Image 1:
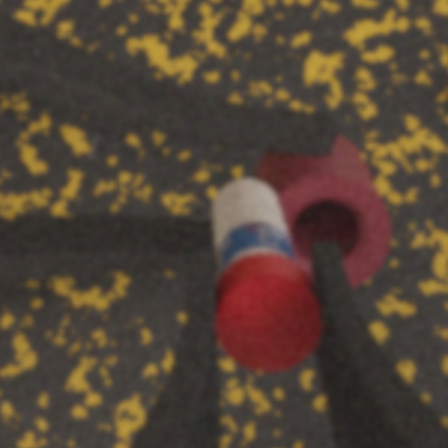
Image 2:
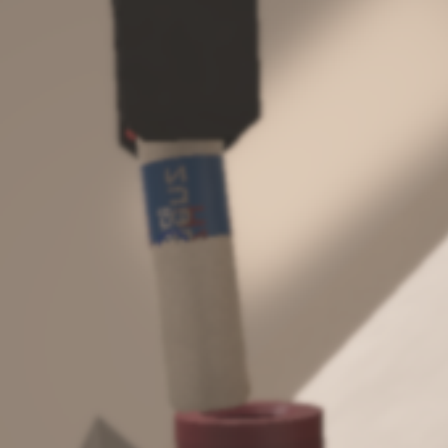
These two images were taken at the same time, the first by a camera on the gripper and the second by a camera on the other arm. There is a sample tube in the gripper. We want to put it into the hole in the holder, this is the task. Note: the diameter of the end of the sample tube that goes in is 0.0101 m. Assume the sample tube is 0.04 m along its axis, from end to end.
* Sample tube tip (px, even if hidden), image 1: x=245, y=208
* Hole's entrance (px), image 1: x=326, y=236
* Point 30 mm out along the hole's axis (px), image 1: x=354, y=332
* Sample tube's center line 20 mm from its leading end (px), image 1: x=255, y=257
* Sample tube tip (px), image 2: x=210, y=405
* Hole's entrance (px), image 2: x=248, y=411
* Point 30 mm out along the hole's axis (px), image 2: x=238, y=190
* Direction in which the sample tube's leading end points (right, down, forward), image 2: [0.12, 0.99, 0.05]
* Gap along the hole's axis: 3 mm
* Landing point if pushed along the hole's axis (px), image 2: x=211, y=429
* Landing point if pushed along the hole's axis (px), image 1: x=244, y=201
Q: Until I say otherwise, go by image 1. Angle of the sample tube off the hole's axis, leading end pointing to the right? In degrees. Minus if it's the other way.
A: -2
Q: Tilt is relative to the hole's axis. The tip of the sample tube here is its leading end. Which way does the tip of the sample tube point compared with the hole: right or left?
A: Left
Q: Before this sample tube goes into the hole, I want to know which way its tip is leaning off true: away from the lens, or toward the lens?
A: Away from the lens
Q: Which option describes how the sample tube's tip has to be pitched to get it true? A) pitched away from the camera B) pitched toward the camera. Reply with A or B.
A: B
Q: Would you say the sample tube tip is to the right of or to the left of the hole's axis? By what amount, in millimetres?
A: Left, 11 mm
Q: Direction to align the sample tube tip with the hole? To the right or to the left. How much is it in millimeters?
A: Right, 11 mm
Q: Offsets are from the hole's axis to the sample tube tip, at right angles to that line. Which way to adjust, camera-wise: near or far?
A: Far.
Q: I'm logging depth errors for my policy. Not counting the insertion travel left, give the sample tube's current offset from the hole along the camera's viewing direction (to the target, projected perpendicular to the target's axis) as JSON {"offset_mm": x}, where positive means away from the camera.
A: {"offset_mm": -9}
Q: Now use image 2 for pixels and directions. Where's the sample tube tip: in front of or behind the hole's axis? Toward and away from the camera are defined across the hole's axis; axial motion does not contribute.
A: In front
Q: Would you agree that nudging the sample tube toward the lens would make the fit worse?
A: Yes
